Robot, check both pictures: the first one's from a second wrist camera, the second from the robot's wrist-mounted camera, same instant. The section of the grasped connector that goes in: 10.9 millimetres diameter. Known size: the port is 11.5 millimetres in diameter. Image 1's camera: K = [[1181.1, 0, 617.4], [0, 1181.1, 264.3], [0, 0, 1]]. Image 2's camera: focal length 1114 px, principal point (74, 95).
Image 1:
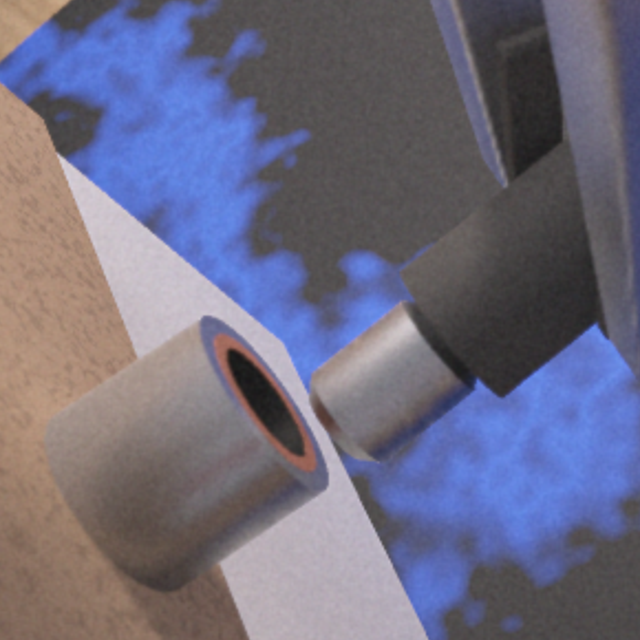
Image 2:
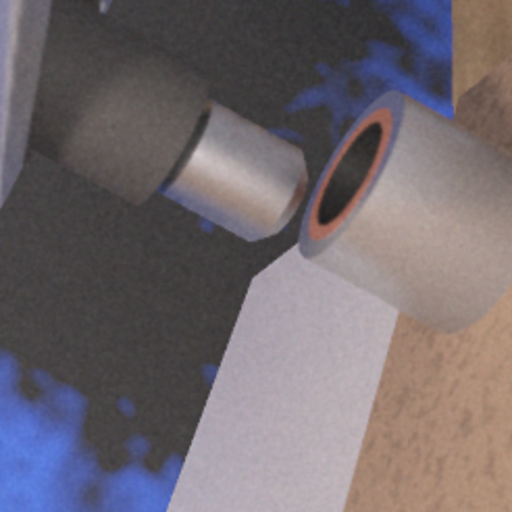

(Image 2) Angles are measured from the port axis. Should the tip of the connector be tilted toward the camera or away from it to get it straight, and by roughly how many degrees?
Toward the camera, 5.1°

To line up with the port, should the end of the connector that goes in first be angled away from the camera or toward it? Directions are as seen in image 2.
toward

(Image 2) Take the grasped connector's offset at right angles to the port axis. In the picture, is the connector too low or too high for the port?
It's too low in the picture.

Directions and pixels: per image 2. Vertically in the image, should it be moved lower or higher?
Higher

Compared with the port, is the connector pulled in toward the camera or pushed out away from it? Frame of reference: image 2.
Pushed out

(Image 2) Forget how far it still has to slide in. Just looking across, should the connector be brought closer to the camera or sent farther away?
closer

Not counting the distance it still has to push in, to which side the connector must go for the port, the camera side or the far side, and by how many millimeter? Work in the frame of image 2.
To the camera side, 8 mm.
